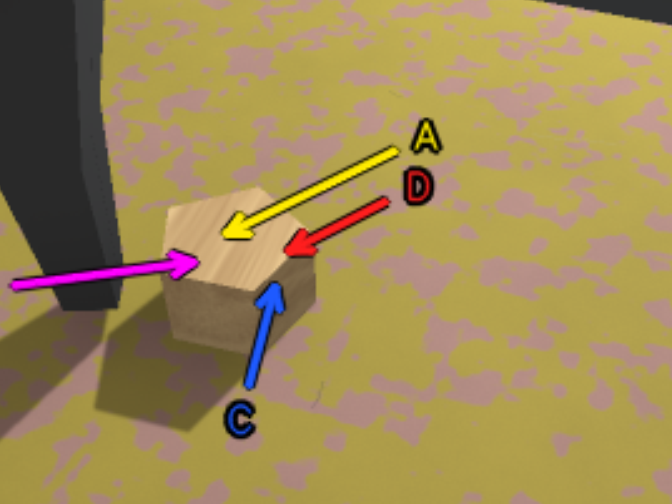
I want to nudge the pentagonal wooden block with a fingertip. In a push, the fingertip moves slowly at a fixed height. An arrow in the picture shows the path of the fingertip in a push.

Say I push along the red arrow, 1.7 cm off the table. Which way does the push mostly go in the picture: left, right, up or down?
left

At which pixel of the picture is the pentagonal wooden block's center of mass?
(235, 271)

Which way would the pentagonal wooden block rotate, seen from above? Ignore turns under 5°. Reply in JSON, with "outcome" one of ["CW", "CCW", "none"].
{"outcome": "CW"}
